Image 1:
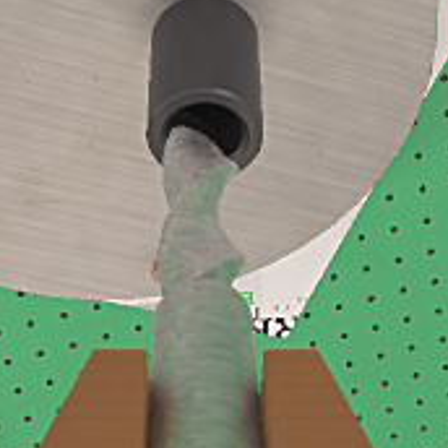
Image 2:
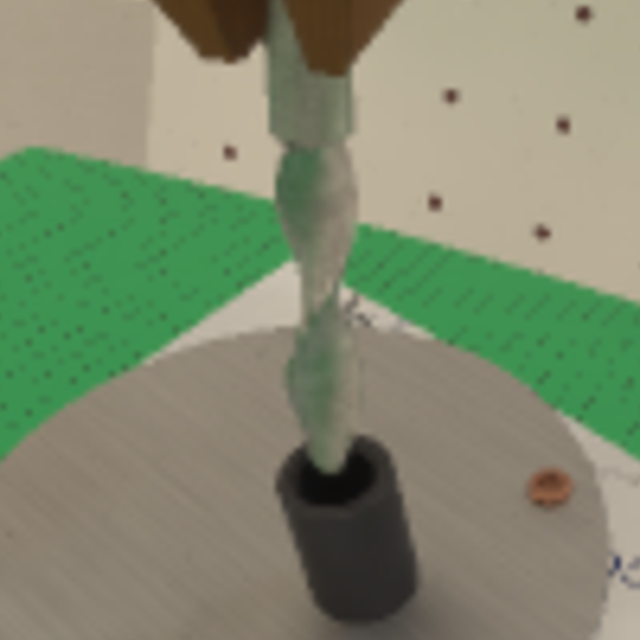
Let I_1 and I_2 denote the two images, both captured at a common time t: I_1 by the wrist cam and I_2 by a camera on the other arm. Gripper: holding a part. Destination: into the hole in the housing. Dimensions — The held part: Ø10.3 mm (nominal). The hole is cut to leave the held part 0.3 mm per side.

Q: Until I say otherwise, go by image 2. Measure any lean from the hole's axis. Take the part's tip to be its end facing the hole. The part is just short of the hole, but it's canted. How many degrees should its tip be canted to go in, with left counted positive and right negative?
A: -13°
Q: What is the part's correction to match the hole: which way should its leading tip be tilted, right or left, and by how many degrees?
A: Right, 13 degrees
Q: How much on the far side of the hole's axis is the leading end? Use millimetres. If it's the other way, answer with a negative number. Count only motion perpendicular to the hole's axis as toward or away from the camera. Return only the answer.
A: 0.6
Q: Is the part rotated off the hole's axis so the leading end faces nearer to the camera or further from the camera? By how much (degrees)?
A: 13° nearer
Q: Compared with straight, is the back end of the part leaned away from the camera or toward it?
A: Away from the camera
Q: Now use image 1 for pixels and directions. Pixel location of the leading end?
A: (200, 152)
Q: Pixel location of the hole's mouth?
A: (204, 138)
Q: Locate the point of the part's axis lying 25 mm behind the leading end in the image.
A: (201, 233)
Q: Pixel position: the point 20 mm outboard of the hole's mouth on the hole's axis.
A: (204, 238)
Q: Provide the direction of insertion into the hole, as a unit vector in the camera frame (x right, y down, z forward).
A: [0.00, -0.78, 0.62]
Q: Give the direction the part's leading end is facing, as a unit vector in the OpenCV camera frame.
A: [-0.01, -0.56, 0.83]
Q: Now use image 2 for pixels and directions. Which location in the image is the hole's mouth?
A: (334, 473)
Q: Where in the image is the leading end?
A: (325, 453)
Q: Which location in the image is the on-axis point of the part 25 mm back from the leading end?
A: (319, 283)
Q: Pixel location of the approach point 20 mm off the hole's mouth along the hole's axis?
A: (302, 363)
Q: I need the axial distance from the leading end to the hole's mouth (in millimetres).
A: 3.3
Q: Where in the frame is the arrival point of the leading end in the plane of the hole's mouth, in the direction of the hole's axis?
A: (330, 470)
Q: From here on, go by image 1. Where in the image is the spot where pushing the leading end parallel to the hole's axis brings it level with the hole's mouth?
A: (200, 137)
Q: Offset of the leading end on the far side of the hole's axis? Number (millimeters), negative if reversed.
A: -0.2
